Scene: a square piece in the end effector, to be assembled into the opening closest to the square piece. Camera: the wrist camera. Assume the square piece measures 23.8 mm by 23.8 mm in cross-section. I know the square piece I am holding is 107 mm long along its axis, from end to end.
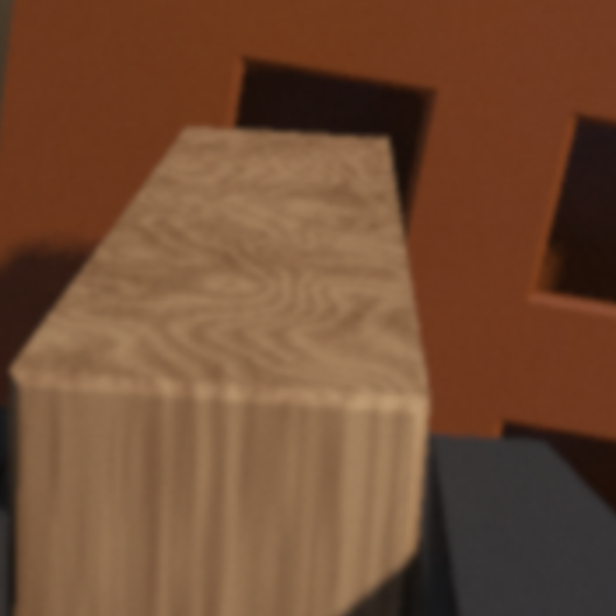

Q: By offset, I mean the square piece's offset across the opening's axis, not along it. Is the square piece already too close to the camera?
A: No

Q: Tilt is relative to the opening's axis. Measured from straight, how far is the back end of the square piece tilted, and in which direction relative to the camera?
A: 6.1°, toward the camera

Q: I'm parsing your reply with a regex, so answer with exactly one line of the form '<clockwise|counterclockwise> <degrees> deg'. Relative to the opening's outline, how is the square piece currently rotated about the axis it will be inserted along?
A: counterclockwise 6.6 deg

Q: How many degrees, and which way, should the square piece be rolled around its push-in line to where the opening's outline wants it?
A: 6.6° clockwise.

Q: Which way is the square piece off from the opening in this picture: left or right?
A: left
